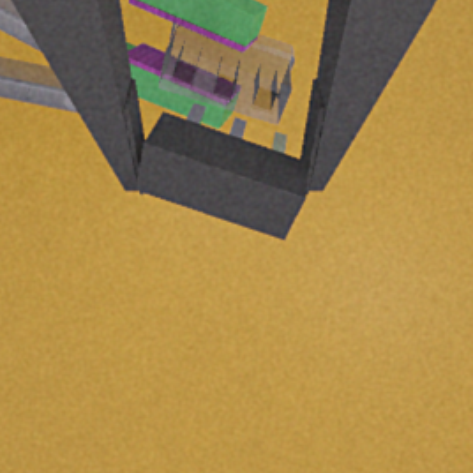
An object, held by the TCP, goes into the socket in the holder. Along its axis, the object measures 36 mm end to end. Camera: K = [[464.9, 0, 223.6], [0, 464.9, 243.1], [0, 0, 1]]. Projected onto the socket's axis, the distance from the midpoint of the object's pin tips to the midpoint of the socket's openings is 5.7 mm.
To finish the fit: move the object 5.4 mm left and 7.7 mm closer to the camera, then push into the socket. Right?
No. Swing the object's tail end 5 degrees right, pivoting on its leading end. Then make that move, and guide it straight in.

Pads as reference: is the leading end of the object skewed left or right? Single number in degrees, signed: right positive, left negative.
+9

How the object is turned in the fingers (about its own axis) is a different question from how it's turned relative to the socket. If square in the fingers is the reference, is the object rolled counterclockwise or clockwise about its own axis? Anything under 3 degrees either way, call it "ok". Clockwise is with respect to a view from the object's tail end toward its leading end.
Clockwise

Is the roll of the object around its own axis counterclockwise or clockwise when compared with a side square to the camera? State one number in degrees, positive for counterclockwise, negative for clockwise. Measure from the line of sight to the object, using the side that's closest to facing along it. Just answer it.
-2

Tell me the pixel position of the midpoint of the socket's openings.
(224, 87)

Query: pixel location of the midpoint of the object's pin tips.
(239, 124)

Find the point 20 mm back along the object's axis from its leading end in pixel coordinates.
(228, 159)

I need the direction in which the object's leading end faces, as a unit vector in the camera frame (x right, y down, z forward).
[0.16, -0.63, 0.76]

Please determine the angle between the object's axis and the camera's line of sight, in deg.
26

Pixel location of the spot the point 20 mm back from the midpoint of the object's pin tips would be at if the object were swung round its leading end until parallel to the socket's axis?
(235, 162)

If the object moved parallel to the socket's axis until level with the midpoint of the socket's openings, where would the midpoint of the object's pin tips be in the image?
(240, 115)

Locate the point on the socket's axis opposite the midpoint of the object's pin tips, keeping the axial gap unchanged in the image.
(223, 96)

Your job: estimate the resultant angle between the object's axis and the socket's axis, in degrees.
5
